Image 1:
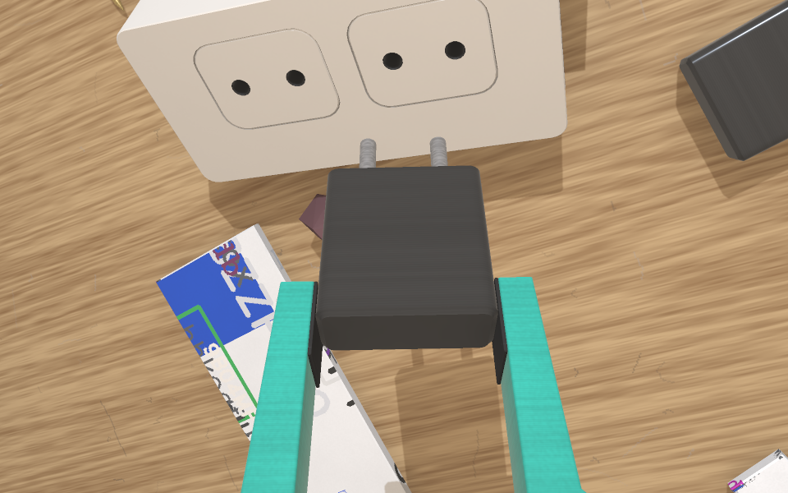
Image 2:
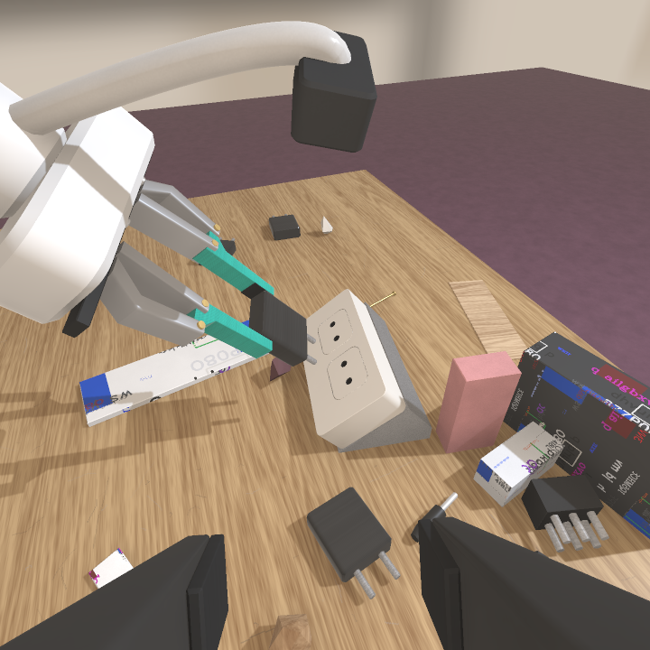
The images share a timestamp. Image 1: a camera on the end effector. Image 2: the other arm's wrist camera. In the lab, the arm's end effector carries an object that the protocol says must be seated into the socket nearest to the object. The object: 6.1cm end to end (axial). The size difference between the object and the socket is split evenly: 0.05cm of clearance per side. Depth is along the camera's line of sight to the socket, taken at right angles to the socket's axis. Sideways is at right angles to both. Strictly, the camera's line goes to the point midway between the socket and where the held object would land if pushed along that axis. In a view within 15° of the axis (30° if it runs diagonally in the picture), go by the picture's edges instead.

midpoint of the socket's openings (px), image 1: (423, 55)
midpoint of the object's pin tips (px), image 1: (402, 142)
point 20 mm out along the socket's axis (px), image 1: (418, 97)
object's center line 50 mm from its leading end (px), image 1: (406, 292)
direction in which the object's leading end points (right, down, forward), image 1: [-0.01, -0.77, 0.64]
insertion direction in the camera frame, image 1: [0.09, -0.76, 0.64]
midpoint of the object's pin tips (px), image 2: (314, 351)
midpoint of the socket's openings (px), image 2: (346, 372)
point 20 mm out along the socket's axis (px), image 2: (330, 360)
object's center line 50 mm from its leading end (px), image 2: (267, 321)
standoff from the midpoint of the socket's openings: 32 mm
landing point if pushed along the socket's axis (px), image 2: (340, 371)
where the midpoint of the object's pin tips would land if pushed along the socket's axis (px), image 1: (411, 73)
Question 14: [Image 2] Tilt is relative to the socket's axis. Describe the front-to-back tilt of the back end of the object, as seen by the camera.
Leaning toward the camera
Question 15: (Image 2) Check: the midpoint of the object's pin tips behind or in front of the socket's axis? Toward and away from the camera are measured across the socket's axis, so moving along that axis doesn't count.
behind
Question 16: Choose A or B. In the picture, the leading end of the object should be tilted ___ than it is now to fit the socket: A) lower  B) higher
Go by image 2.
A
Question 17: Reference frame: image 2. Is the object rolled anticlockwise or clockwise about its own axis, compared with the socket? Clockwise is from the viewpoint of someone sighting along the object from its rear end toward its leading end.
clockwise
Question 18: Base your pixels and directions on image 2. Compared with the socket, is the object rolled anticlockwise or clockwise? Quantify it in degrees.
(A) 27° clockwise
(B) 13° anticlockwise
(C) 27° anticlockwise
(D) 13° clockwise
D
